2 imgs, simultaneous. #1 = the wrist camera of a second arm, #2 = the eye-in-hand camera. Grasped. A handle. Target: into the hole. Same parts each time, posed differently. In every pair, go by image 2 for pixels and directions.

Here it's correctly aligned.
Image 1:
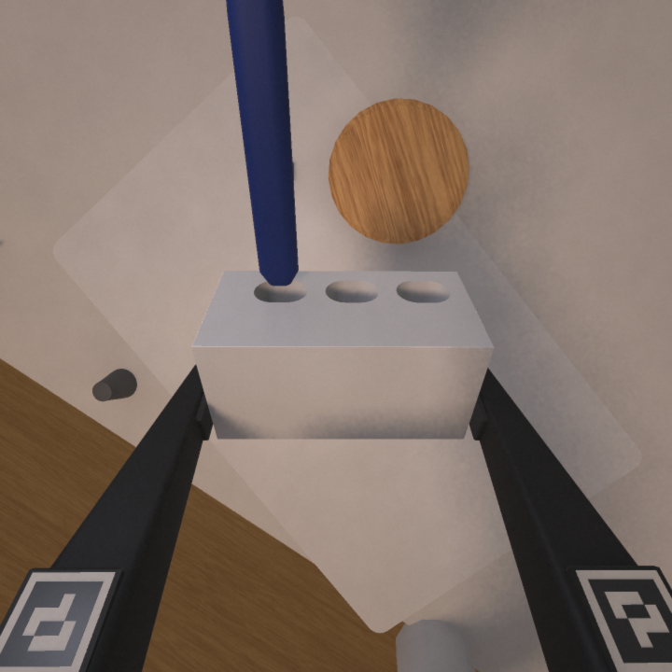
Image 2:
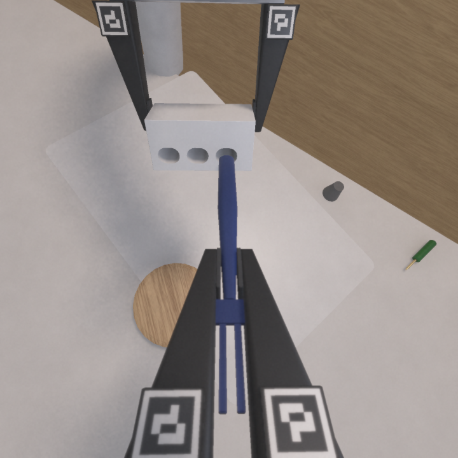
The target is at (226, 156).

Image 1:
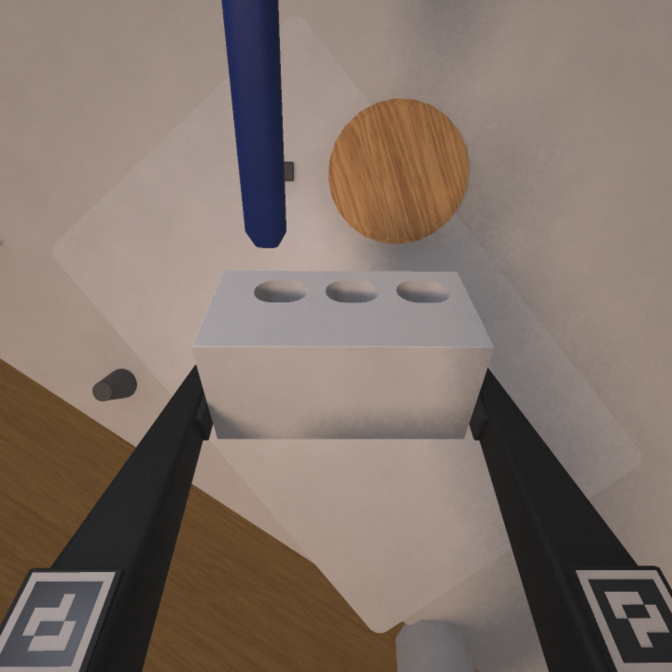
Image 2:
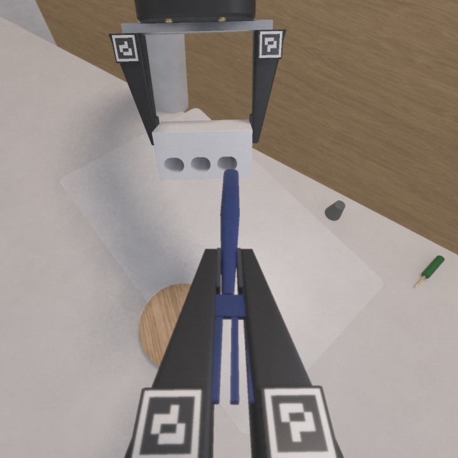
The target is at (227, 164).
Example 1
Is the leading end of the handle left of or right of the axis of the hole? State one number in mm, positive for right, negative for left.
2.8

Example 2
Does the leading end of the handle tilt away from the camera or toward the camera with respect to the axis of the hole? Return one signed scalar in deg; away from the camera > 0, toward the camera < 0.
-1

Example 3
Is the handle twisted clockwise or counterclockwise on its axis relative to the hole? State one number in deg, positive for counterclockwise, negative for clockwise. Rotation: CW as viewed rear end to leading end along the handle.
-2

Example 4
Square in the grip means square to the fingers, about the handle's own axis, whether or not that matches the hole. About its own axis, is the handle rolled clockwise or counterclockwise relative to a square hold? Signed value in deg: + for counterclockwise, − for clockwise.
0

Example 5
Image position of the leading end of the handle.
(231, 171)

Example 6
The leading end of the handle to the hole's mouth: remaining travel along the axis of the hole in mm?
14.3 mm

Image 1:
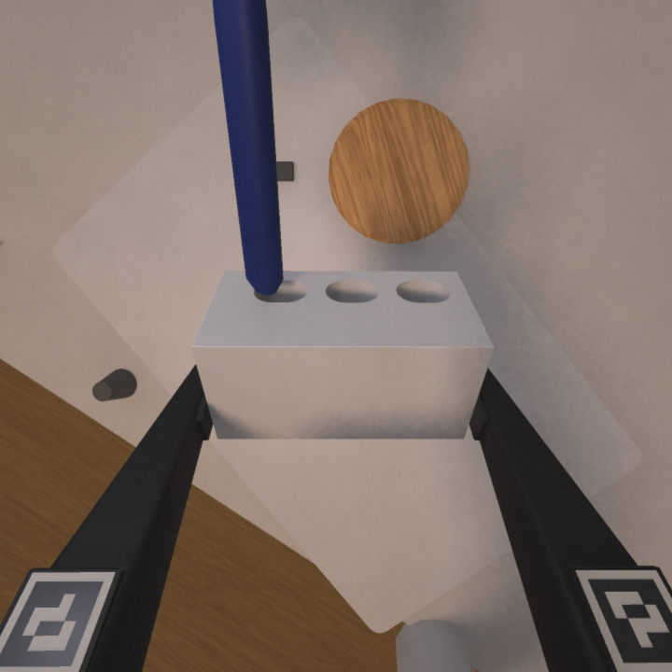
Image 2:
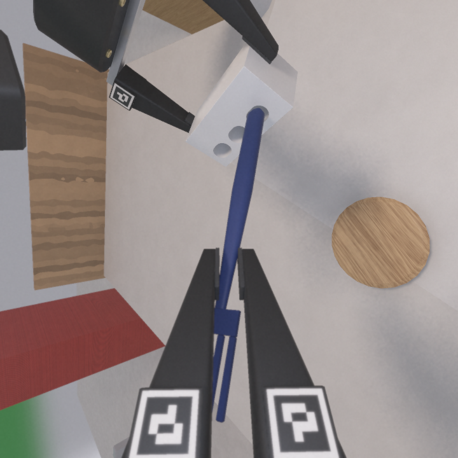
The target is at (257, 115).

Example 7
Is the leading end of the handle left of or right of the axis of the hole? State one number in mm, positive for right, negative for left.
-1.0

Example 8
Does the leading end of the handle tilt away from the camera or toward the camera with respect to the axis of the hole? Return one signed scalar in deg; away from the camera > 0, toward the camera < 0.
-2

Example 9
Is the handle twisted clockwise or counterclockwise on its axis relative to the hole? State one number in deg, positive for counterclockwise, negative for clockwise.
-30

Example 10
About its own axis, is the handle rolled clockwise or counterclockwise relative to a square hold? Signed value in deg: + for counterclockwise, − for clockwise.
28

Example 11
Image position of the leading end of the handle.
(256, 111)

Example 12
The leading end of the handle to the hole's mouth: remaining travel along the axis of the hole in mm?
2.3 mm

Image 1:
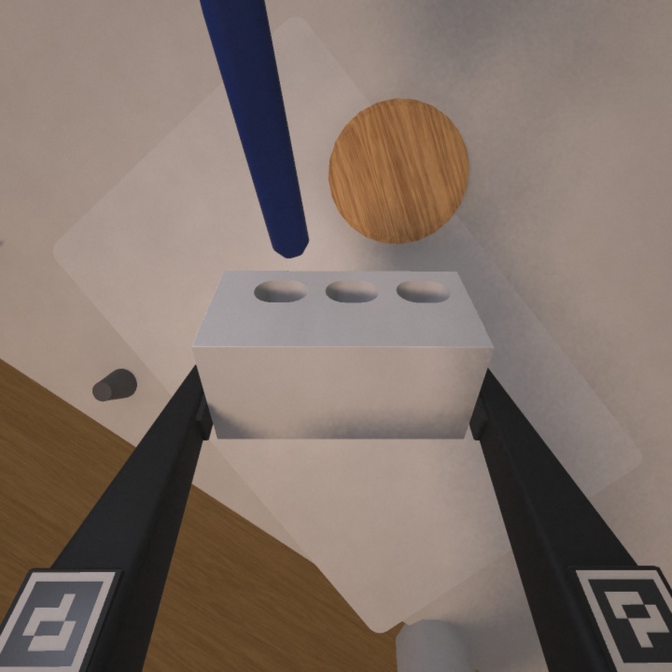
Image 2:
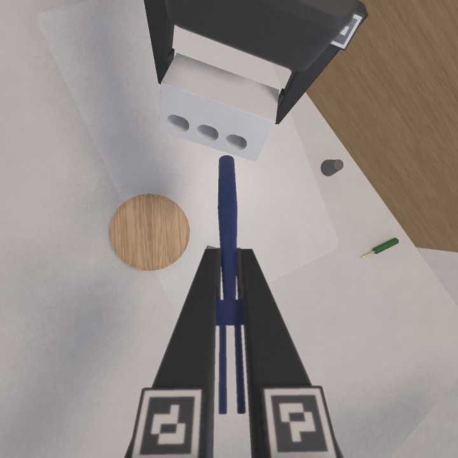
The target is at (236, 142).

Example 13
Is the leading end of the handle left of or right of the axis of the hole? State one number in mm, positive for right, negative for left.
-4.2

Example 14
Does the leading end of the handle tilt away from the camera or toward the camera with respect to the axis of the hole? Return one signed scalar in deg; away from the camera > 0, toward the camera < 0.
18

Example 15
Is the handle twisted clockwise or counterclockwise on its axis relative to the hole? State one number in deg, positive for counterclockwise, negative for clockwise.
17

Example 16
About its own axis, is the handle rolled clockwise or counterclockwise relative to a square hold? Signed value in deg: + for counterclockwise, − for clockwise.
2

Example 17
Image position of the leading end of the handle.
(226, 158)

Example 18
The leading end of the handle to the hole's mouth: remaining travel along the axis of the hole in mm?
7.6 mm

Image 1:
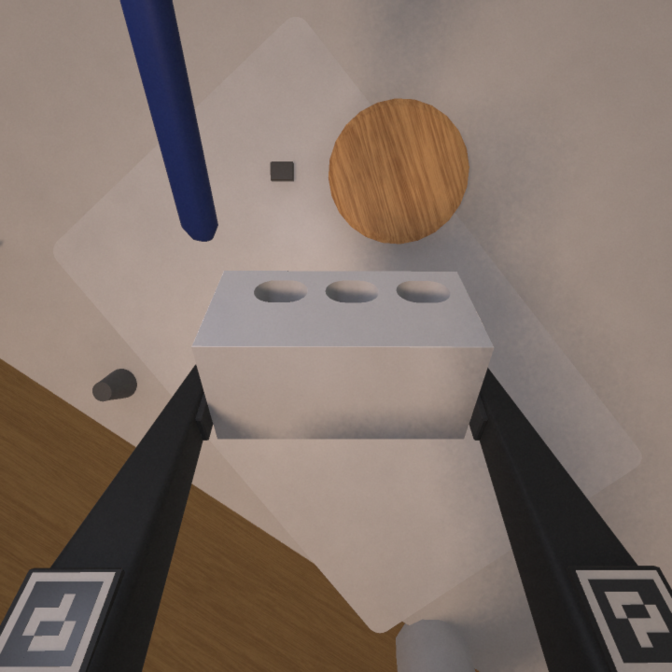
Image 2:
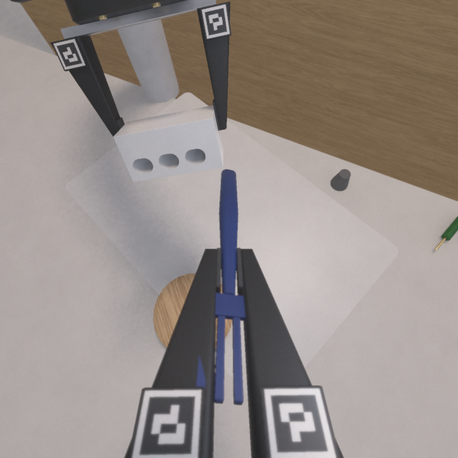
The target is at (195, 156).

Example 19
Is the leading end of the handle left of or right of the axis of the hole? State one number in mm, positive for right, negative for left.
26.2

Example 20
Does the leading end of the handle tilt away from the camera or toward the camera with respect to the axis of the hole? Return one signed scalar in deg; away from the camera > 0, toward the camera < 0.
3

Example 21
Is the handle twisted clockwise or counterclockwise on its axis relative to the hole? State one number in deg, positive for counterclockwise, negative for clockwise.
-20

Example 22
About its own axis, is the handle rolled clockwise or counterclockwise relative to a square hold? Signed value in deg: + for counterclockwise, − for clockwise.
-9

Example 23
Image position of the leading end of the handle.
(228, 172)

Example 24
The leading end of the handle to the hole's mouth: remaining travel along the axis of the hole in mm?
11.4 mm

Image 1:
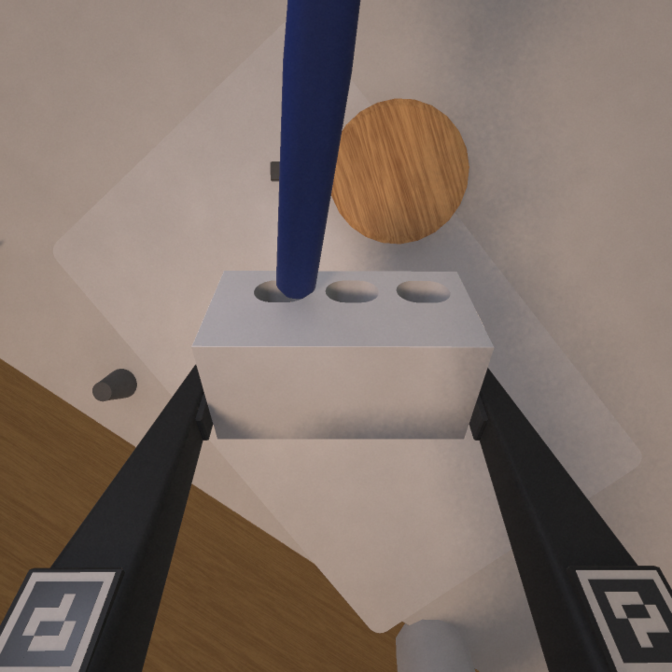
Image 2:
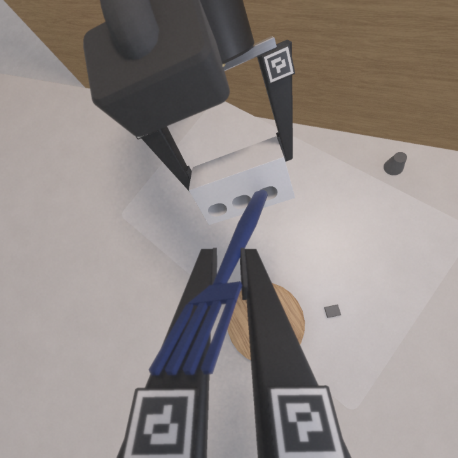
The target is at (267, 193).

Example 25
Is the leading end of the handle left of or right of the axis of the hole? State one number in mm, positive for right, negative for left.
-4.7

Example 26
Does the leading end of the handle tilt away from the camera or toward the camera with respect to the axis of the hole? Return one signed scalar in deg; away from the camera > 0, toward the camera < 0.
20

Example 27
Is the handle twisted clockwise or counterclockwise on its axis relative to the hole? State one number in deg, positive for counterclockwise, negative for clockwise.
-1

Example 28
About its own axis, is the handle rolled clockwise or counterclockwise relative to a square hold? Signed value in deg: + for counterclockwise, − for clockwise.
19

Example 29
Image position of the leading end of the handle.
(261, 193)

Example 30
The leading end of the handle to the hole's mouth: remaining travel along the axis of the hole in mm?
1.2 mm
